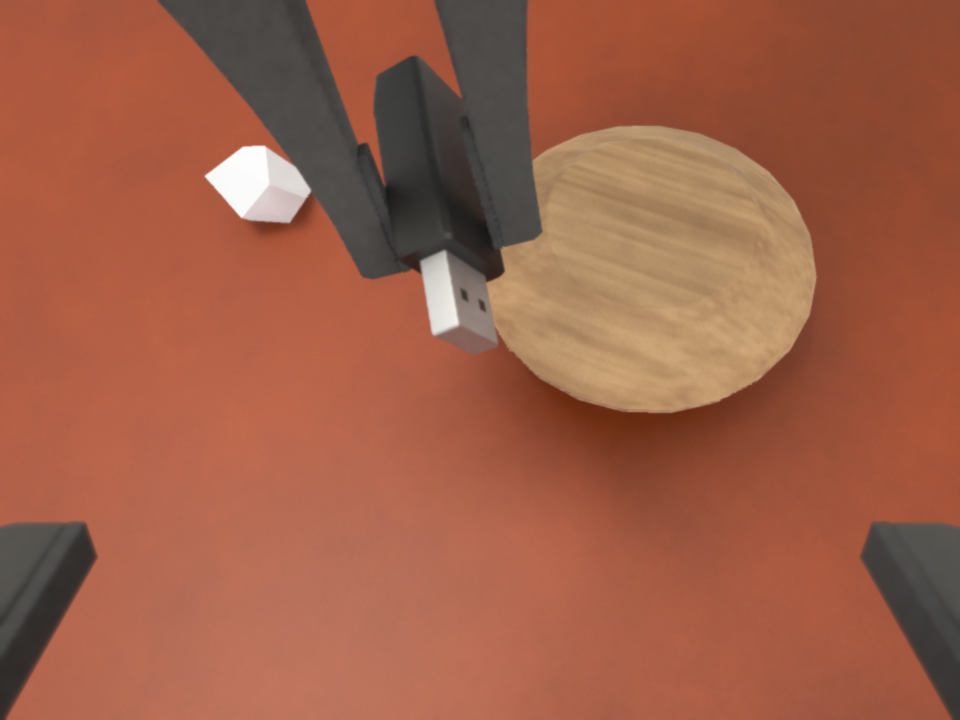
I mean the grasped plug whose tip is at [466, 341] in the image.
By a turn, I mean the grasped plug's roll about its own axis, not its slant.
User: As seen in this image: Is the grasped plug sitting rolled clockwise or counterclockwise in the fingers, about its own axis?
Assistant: Counterclockwise

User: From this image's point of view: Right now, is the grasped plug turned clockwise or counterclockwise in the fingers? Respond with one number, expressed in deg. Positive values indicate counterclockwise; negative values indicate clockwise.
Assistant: 19

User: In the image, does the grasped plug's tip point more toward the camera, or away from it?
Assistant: Toward

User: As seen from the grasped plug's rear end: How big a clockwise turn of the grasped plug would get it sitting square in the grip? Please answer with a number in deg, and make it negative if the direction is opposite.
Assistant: -19
